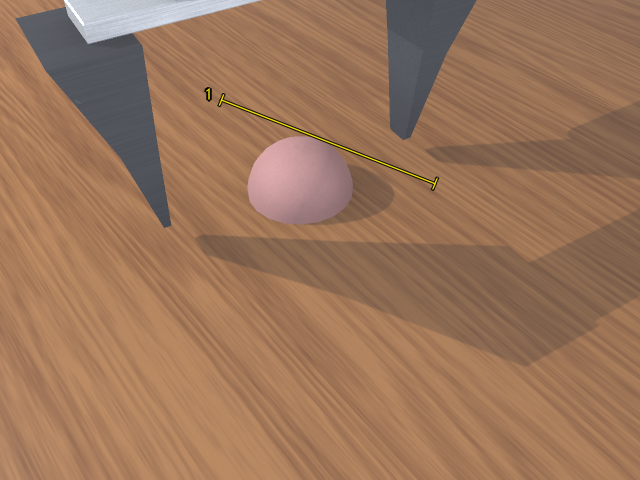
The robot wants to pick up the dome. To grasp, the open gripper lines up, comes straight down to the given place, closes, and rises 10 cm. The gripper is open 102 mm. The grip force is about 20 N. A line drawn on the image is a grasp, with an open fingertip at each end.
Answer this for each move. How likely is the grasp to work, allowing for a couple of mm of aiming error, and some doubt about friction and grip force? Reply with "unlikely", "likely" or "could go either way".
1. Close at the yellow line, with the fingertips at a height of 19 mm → unlikely
